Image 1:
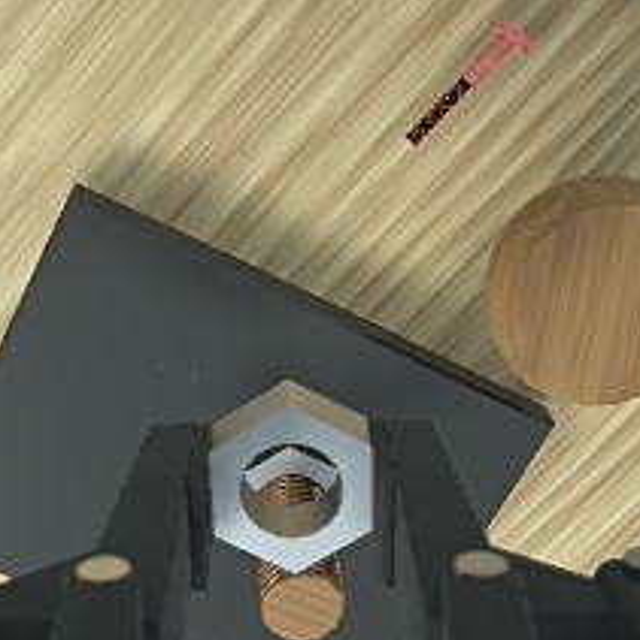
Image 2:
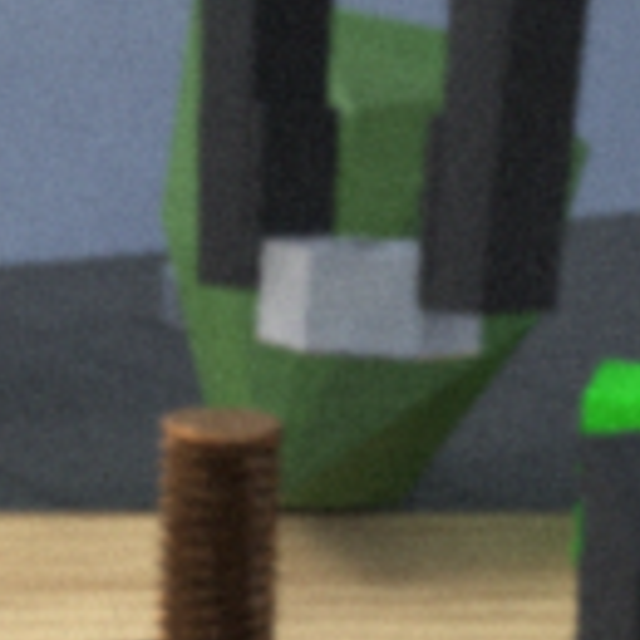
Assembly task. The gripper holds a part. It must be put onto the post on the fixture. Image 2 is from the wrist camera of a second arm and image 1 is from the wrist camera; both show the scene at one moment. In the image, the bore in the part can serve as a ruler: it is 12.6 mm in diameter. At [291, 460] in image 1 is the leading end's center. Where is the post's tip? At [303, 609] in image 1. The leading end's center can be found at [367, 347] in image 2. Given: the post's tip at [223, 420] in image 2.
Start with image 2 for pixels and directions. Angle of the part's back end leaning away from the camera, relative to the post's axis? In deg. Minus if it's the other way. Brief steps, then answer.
If it were straight, the part would be seen about 78° from end-on
It's seen about 84° from end-on
Its back end leans 84 - 78 = 6° away from the camera, so its leading end points toward the camera
Answer: +6
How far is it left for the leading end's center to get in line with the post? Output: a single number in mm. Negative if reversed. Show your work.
Leading end at [367, 347], post at [223, 420]
Gap along the axis ≈ 3.2 mm
Pushed straight on, it lands at [366, 377]
Its miss has a component of 140.9 px right
Scale that way ≈ 10.31 px/mm
Offset = 140.9 / 10.31 = 13.7 mm
Answer: +13.7
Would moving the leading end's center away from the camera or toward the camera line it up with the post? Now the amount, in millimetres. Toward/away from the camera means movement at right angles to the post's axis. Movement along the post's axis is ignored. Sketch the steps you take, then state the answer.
Image 2: leading end at [367, 347], post at [223, 420]
Image 1: leading end at [291, 460], post at [303, 609]
Let g be the gap along the axis, d the offset away from image 2's camera, and s the offset to the right in image 2
s ≈ 13.7 mm
In image 2 it looks 7.9 mm out along the axis: 0.97 g + 0.23 d - 0.01 s = 7.9
In image 1 it looks -19.2 mm out along the axis: 0.56 g - 0.71 d - 0.42 s = -19.2
Solving: g = 3.2 mm, d = 21.5 mm
Answer: Toward, 21.5 mm
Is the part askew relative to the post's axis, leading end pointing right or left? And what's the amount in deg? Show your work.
Leading end at [367, 347]
10 mm back along its center line: [373, 248]
If it were straight, that would be at [372, 249]
The difference has a component of 1.1 px right
At about 10.06 px/mm, that's 1.1 / 10.06 = 0.1 mm
Its back end leans asin(0.1 / 10) = 1° that way, so its leading end points left
Answer: Left, 1°
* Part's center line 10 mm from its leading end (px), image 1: [291, 491]
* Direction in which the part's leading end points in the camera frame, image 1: [0.04, -0.31, 0.95]
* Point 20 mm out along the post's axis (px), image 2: [231, 210]
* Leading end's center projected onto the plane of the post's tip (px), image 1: [289, 449]
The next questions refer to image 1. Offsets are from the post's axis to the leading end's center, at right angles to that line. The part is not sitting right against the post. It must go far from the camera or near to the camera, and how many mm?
Far from the camera, by 25.3 mm.
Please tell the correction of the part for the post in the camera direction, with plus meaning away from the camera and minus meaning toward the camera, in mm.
+25.3 mm
